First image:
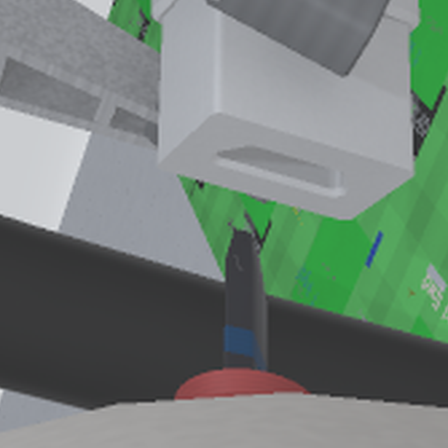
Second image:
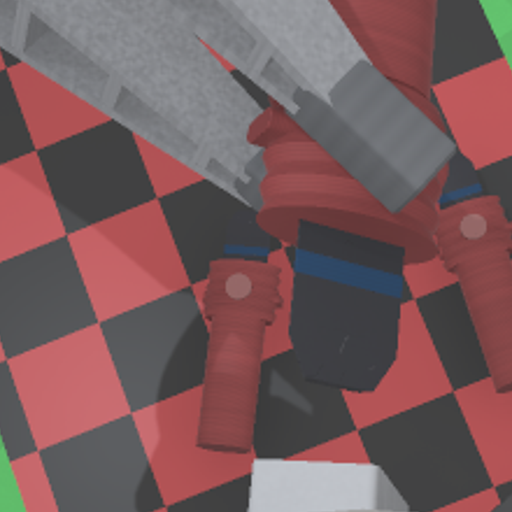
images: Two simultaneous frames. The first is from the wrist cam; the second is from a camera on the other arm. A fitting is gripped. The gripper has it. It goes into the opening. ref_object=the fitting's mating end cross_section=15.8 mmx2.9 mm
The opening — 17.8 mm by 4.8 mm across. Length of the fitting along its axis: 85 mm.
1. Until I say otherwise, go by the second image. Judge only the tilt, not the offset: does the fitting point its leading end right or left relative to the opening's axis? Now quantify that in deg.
0°
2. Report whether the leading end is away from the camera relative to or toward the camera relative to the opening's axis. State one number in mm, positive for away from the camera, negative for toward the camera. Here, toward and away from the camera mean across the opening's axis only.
-5.2
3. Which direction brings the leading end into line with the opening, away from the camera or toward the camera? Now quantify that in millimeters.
Away, 5.2 mm
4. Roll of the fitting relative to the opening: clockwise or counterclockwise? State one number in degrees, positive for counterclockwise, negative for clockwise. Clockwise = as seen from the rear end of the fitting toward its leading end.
-51
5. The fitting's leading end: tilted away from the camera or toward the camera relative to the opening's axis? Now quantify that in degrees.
0°
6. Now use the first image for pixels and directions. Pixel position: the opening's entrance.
[286, 170]
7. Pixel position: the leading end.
[248, 247]
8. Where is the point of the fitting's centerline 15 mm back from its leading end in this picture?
[248, 365]
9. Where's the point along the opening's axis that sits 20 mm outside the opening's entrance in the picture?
[286, 320]
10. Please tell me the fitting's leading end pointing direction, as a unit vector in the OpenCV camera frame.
[0.01, -0.91, 0.41]
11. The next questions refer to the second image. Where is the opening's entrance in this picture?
[335, 484]
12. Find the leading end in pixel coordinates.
[335, 385]
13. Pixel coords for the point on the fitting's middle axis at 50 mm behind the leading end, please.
[365, 33]
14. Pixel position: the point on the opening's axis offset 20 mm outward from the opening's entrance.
[348, 337]
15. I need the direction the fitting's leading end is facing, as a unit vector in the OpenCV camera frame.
[-0.09, 0.97, -0.23]
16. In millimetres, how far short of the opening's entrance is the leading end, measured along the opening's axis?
11.8 mm
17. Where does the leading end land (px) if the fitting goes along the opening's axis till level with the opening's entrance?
[327, 476]
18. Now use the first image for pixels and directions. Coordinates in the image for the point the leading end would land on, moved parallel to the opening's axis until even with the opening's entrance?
[248, 159]
